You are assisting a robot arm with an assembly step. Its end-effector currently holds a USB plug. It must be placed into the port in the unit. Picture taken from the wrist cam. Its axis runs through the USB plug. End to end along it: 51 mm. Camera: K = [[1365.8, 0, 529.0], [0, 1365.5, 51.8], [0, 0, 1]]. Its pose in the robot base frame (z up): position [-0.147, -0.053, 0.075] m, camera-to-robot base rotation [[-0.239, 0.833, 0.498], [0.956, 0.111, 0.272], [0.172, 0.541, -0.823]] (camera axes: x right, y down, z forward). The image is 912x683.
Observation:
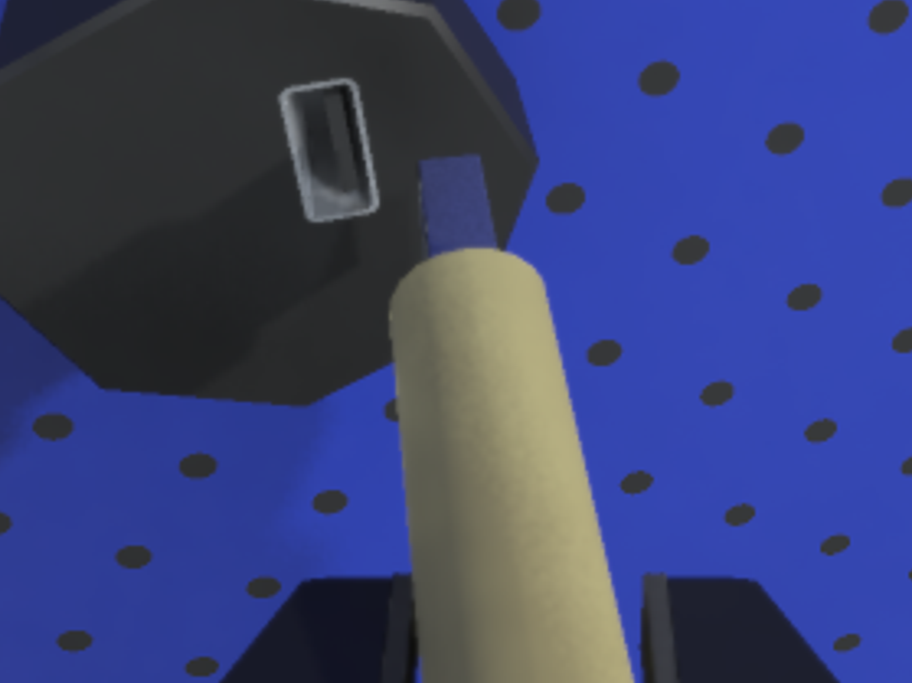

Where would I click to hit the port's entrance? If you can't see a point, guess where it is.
[331, 152]

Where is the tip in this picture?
[451, 220]

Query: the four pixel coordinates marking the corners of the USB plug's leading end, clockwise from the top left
[416, 158], [479, 152], [483, 278], [424, 284]

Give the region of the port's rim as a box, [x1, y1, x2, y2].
[284, 82, 374, 218]

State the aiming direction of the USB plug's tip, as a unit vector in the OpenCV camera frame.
[-0.15, -0.54, 0.83]

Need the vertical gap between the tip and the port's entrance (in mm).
10.2

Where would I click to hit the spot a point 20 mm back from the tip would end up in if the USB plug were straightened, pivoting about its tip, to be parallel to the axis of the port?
[492, 430]

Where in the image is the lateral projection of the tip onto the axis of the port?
[338, 237]

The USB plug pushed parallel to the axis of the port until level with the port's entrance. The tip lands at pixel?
[435, 137]

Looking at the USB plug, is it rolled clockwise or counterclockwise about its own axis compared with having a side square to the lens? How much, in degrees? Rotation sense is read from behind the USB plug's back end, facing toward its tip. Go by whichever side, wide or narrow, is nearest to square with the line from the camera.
4° clockwise

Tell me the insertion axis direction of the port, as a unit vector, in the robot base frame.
[0.00, 0.00, -1.00]

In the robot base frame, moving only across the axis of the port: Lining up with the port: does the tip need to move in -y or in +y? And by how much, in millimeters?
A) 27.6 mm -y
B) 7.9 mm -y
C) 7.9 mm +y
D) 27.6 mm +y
B

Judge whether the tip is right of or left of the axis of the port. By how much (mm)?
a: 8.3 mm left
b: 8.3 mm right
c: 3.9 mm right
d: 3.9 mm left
b

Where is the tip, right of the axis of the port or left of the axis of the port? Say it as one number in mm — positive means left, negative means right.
-8.3

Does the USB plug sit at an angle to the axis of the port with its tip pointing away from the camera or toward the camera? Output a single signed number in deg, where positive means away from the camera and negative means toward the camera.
0

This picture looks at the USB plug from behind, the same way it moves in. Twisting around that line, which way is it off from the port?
Clockwise.

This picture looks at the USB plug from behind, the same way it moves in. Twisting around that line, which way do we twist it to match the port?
Counterclockwise.

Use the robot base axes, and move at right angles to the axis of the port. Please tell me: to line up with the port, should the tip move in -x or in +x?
+x

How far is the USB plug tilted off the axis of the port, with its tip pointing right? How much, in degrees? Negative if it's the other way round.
1
